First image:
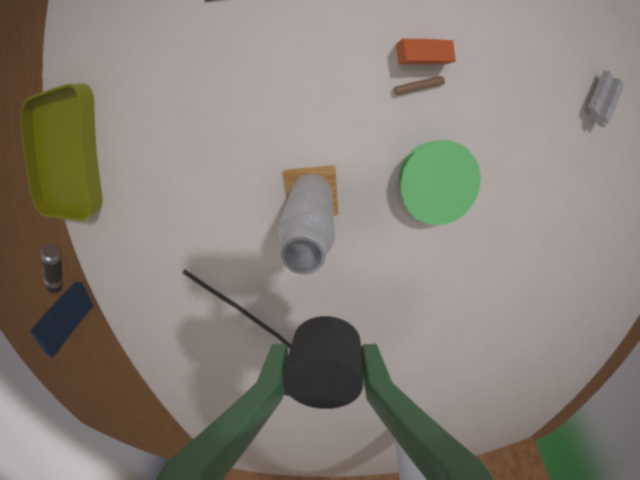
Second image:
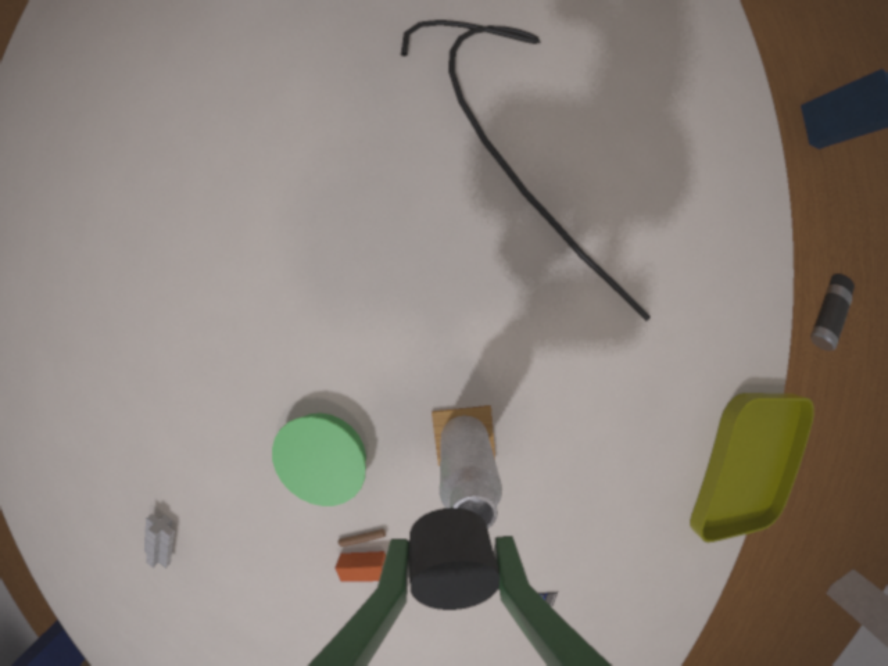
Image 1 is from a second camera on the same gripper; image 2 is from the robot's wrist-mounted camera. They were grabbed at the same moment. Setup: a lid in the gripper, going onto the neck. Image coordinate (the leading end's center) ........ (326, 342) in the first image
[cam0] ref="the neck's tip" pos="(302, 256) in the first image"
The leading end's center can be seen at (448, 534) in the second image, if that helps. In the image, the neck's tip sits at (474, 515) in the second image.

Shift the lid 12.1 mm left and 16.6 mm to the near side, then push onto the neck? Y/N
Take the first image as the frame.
No. Tilt the lid's tail end 5° right and 9° to the far side, pivoting on its leading end. Then make that move, and push it straight on.
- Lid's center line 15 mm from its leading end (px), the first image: (324, 369)
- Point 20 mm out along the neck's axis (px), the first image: (299, 282)
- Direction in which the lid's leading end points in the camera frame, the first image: [0.07, -0.31, 0.95]
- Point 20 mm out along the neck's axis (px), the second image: (477, 542)
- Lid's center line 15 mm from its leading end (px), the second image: (453, 567)
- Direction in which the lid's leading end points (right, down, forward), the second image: [-0.09, -0.26, 0.96]
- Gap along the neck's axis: 37.1 mm
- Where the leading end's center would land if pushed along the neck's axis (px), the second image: (448, 483)
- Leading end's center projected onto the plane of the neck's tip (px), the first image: (326, 285)
